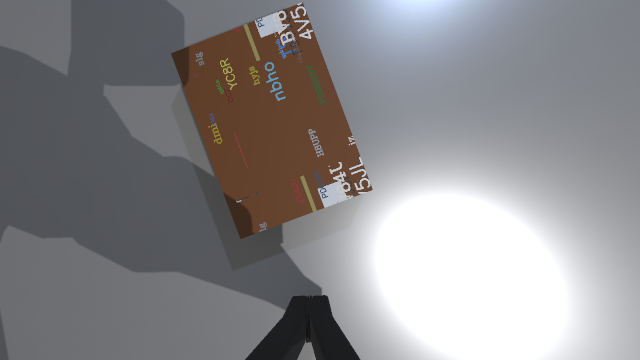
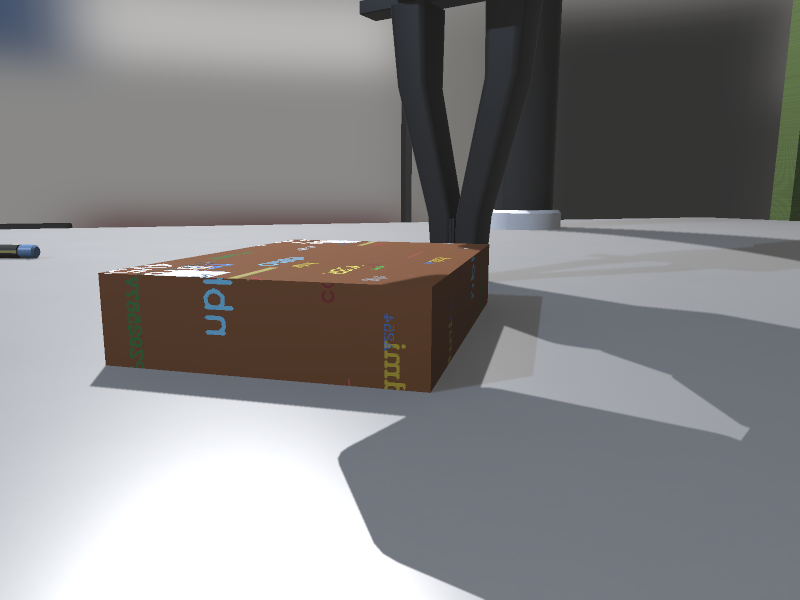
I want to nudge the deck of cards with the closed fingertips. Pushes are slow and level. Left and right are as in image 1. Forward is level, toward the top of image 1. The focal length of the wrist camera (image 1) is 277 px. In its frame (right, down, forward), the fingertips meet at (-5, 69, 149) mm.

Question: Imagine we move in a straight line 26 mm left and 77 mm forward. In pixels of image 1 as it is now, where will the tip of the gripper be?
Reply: (262, 166)

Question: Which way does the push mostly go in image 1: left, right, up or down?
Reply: up

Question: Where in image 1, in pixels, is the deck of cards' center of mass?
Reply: (275, 125)

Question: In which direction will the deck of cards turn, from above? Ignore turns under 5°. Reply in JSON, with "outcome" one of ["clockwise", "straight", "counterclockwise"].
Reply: {"outcome": "clockwise"}

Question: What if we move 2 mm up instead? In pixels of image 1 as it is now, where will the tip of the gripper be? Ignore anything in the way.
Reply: (310, 310)

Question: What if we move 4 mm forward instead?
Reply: (310, 301)
